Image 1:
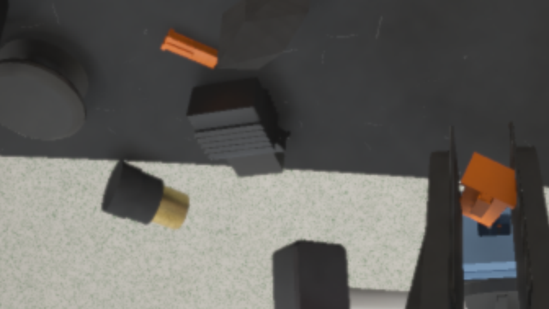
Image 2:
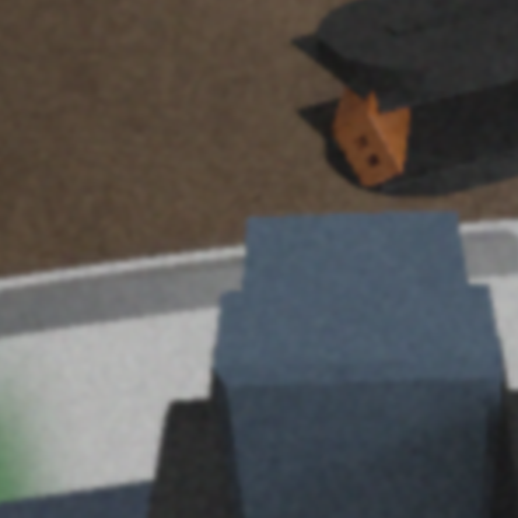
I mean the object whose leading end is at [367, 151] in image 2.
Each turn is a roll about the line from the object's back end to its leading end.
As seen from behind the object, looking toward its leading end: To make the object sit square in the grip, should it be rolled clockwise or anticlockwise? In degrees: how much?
27° anticlockwise

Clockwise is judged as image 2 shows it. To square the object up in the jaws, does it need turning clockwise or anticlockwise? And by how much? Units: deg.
27° clockwise
